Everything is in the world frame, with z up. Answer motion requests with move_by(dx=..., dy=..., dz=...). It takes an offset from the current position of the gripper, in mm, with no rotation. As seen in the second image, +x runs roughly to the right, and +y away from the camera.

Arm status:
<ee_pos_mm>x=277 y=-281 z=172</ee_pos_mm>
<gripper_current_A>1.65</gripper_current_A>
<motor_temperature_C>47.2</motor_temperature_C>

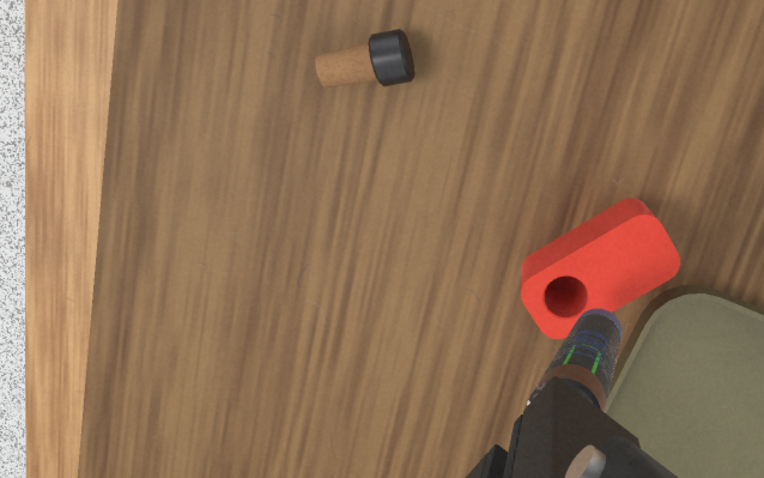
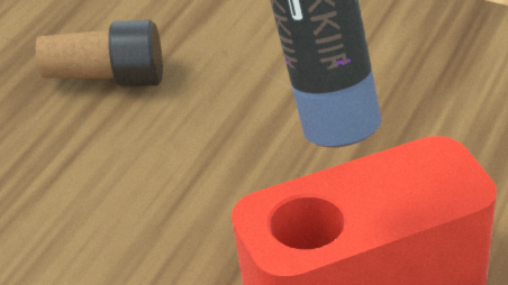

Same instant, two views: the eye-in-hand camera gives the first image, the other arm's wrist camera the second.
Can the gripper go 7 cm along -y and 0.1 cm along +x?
move_by(dx=1, dy=-70, dz=0)
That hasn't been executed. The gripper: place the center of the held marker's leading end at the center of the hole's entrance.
move_by(dx=-9, dy=4, dz=-29)
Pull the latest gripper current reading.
1.65 A
